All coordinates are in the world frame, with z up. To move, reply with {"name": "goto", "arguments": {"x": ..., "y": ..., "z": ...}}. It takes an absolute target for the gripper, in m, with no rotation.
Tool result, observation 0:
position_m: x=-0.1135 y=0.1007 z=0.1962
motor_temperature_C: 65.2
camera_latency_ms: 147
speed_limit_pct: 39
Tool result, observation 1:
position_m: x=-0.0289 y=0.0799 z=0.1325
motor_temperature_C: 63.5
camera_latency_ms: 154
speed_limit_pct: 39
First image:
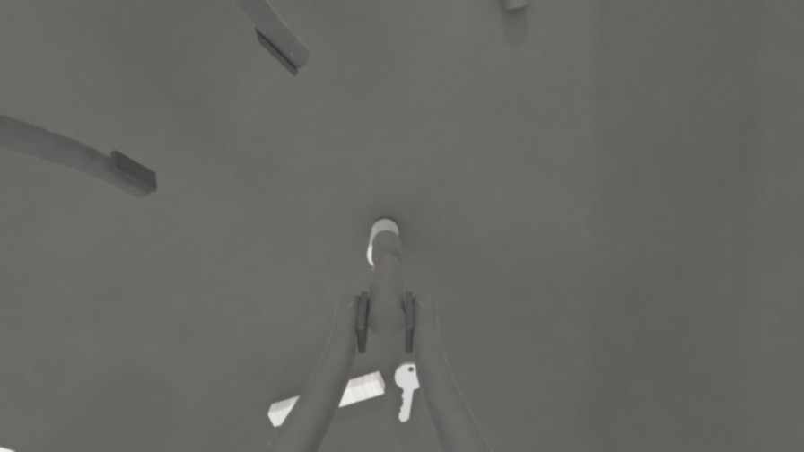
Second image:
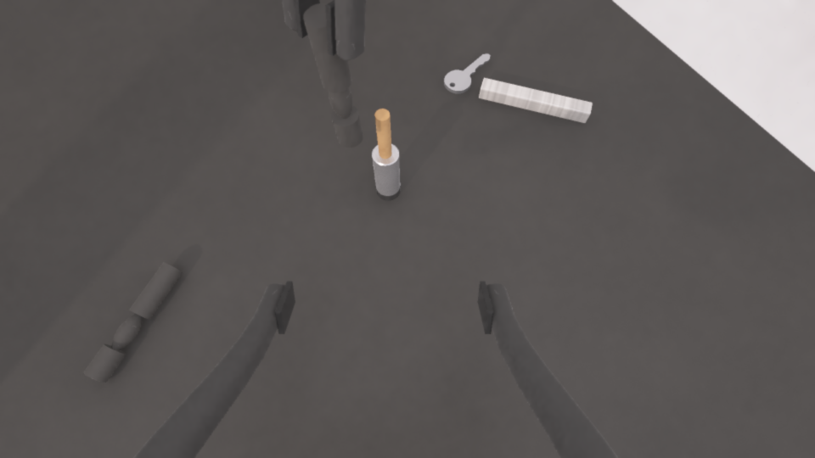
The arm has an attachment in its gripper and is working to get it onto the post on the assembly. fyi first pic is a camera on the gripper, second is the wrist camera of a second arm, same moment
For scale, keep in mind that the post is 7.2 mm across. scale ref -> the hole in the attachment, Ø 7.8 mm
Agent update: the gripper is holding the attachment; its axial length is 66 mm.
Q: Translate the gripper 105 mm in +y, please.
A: {"name": "goto", "arguments": {"x": -0.0289, "y": 0.1849, "z": 0.1325}}
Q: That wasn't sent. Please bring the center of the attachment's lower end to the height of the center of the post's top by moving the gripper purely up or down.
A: {"name": "goto", "arguments": {"x": -0.0289, "y": 0.0799, "z": 0.1321}}
